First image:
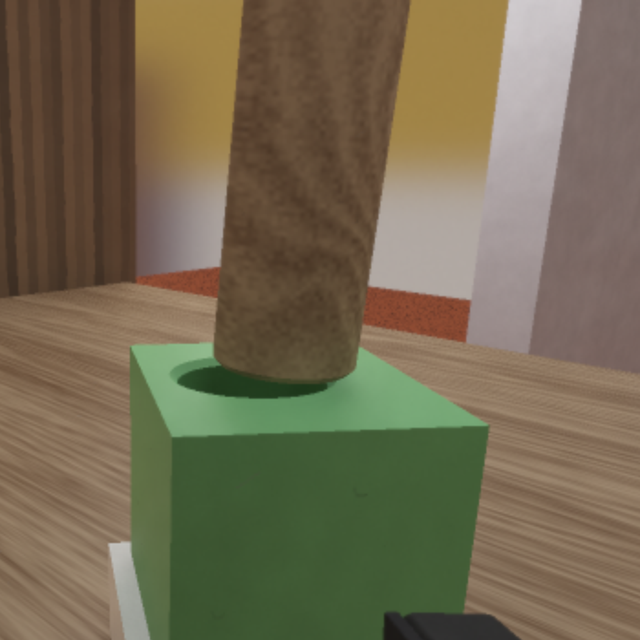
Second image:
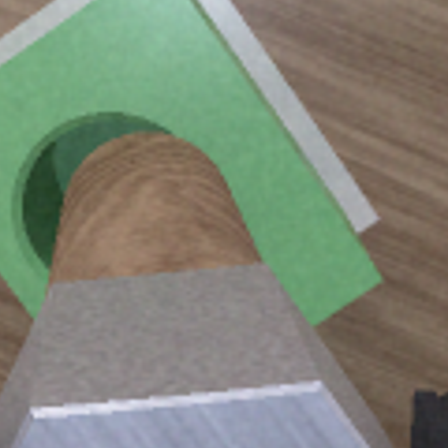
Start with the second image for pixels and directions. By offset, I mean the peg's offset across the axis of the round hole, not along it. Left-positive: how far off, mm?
-6.7 mm

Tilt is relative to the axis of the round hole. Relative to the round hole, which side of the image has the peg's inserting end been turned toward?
Left

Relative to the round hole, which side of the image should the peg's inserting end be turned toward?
Right

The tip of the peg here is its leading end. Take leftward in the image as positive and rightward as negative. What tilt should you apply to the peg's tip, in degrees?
-3.6°
